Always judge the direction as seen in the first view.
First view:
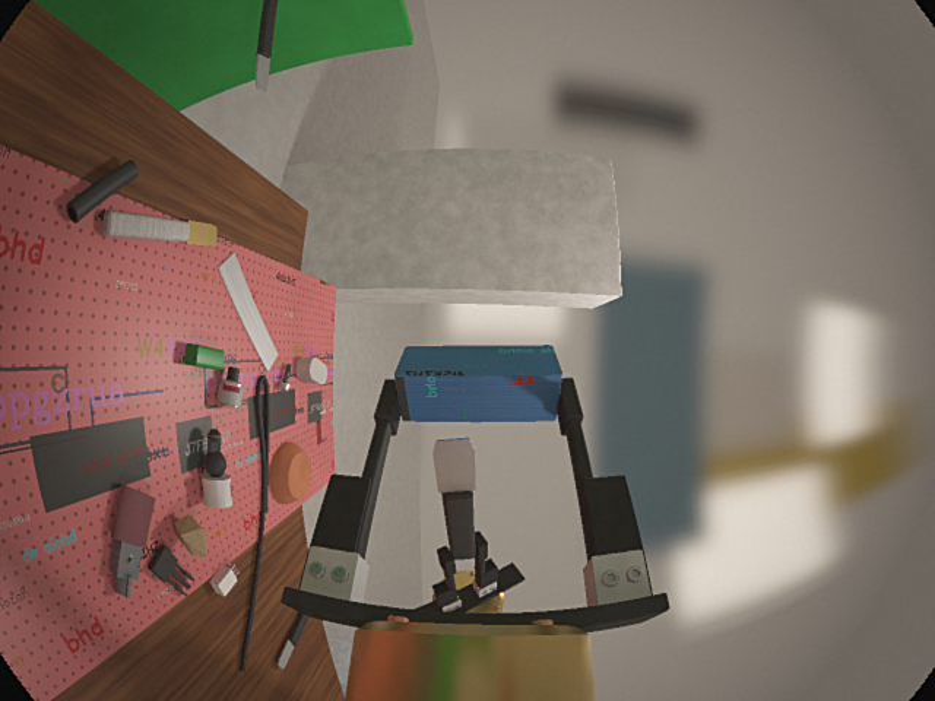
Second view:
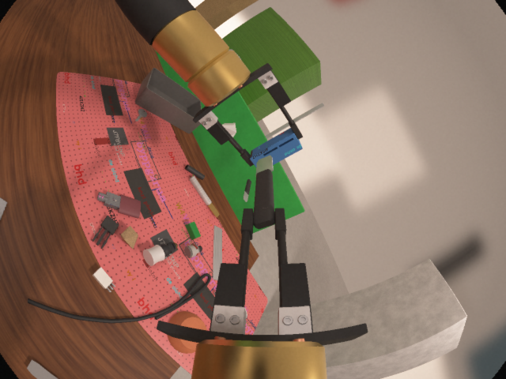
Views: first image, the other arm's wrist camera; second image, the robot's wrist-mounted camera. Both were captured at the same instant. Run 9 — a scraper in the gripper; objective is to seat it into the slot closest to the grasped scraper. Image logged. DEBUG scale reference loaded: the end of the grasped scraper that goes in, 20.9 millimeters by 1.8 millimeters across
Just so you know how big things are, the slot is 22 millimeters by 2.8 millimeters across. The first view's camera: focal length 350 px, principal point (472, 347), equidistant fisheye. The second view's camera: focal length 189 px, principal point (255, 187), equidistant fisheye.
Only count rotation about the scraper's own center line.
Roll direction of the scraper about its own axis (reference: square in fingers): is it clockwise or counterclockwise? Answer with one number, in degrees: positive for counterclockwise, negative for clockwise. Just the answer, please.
-23
